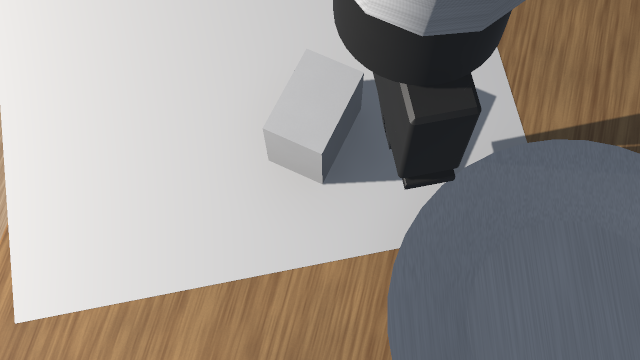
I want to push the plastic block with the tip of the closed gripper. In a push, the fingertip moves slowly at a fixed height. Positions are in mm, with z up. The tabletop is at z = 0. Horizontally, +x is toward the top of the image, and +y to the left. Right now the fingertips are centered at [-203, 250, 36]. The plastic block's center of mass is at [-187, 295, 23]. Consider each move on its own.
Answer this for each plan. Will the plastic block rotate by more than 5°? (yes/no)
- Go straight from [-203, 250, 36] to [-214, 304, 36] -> yes
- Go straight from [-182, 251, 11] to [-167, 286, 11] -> yes
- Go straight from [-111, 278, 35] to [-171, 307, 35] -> yes
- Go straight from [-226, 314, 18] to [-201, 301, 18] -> no
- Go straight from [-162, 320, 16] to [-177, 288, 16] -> yes
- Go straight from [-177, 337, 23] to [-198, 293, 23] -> yes
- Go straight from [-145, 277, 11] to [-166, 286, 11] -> no
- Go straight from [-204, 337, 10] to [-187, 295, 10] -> yes
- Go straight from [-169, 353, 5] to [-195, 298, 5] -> yes
